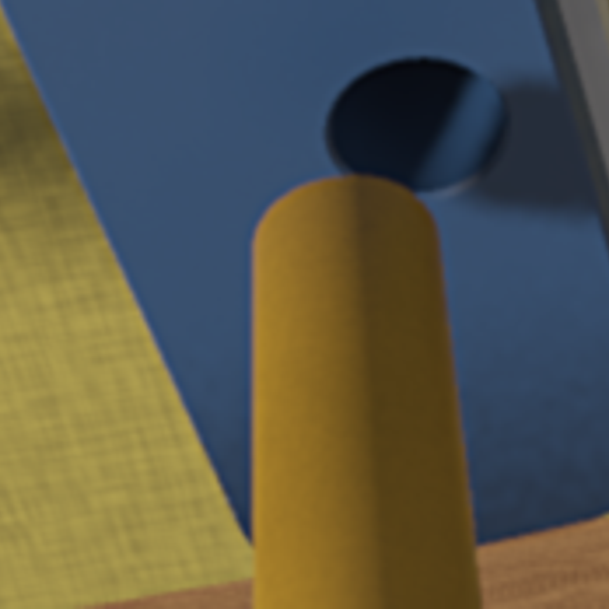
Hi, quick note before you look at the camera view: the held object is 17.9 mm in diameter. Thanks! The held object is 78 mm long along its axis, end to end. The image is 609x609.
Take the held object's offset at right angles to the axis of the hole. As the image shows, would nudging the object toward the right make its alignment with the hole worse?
No
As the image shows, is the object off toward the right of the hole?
No
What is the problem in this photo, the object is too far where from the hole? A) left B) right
A
